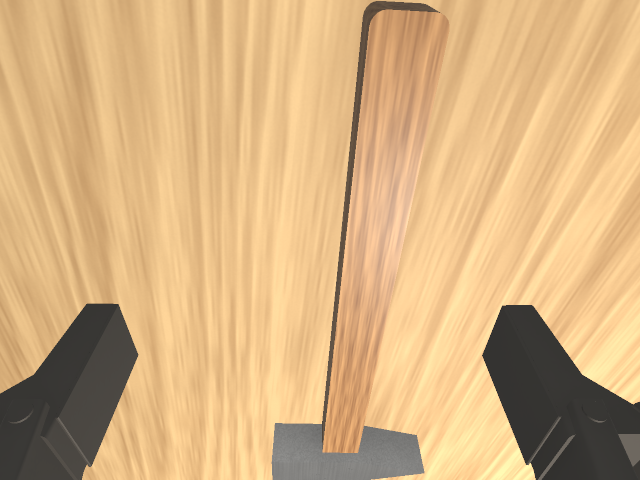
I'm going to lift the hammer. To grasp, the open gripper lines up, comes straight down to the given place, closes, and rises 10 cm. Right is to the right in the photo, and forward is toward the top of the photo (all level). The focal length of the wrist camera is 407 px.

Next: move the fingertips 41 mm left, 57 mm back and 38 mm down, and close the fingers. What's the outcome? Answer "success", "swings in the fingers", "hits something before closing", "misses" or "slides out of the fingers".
hits something before closing

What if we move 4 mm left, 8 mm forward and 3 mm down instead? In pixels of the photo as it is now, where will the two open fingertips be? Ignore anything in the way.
[110, 302] and [478, 303]

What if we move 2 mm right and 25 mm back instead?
[156, 382] and [478, 382]

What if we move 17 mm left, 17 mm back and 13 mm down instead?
[106, 333] and [415, 334]
